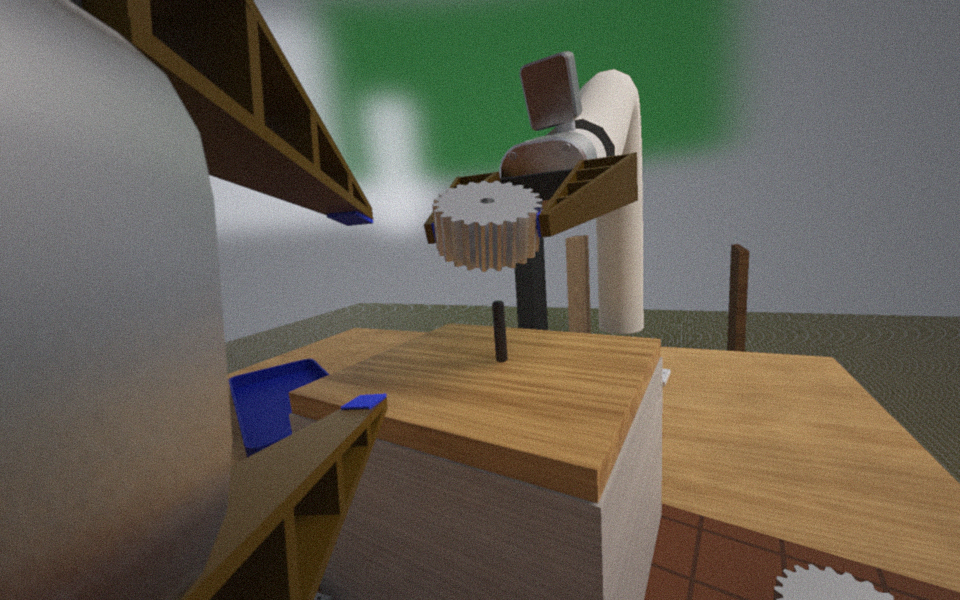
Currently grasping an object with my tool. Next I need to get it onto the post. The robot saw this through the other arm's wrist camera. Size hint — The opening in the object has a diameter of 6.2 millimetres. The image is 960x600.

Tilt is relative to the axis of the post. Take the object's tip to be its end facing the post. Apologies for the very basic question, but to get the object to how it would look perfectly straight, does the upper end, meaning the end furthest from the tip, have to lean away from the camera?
Yes
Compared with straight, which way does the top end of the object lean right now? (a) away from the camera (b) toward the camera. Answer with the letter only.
b
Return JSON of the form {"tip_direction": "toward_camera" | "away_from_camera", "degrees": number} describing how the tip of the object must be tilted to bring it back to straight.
{"tip_direction": "toward_camera", "degrees": 26}
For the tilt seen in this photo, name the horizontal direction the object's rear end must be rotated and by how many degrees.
Left, 3°
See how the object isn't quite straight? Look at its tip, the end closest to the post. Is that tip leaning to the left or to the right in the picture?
Left
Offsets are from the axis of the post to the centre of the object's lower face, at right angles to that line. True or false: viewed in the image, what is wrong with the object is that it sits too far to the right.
False
